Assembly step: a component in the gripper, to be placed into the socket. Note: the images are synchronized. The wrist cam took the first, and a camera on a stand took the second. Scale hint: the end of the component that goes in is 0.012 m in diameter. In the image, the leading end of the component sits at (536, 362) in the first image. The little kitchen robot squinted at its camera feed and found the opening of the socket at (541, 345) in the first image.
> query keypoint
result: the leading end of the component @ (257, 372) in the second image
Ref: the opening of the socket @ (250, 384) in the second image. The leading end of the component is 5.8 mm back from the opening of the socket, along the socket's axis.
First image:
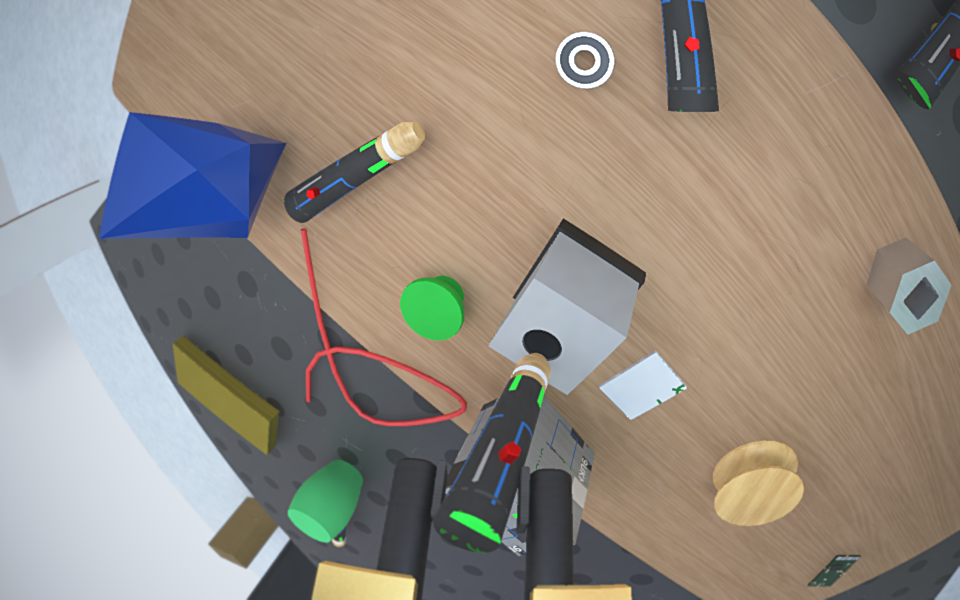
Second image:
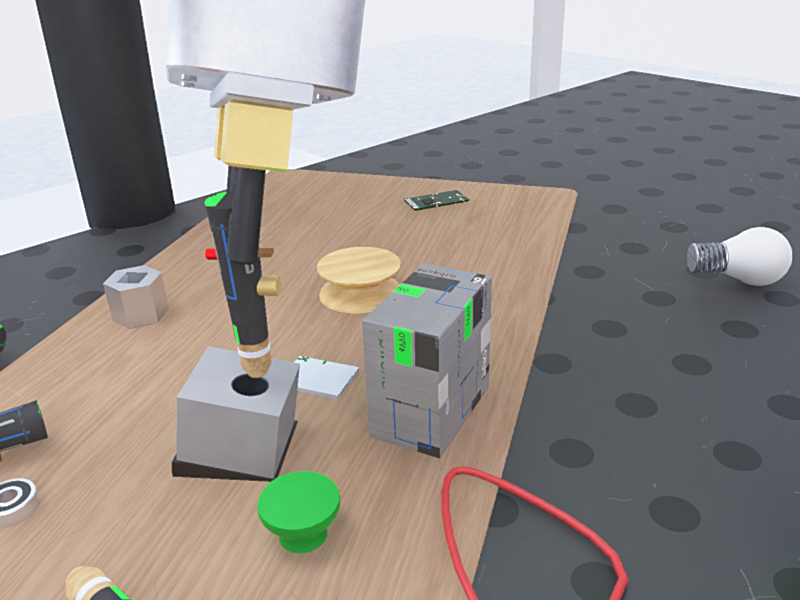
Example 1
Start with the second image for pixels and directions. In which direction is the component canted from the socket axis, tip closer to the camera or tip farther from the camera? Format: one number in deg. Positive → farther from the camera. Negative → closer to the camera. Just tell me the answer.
-2.6

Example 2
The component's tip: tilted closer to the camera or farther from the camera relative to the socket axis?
Closer

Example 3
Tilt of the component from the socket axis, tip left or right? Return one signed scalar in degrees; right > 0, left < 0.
11.0

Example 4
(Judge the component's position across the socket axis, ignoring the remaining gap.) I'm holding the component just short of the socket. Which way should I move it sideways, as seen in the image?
Left.

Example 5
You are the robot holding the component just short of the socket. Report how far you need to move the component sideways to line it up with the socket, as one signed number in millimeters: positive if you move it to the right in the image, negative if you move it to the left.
-2.7 mm

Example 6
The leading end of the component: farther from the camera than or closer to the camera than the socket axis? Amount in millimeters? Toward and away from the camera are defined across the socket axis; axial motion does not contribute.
0.6 mm farther
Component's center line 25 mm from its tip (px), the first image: (518, 408)
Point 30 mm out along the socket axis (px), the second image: (254, 320)
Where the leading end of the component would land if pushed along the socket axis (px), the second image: (257, 384)
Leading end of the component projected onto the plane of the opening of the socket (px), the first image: (541, 351)
